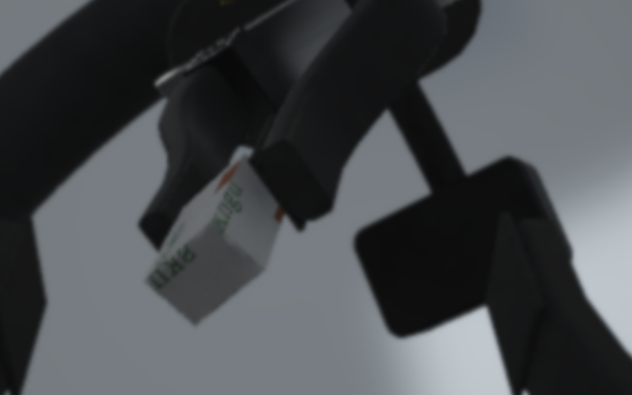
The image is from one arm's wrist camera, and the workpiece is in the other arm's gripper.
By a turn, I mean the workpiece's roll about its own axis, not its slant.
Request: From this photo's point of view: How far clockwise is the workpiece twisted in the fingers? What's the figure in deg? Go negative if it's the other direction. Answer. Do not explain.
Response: -12

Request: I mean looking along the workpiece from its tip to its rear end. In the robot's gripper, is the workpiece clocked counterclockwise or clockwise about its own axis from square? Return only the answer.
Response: counterclockwise

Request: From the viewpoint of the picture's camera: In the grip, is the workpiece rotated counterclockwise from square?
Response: yes

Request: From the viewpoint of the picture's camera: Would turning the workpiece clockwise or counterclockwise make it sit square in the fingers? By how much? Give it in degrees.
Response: clockwise, 12°
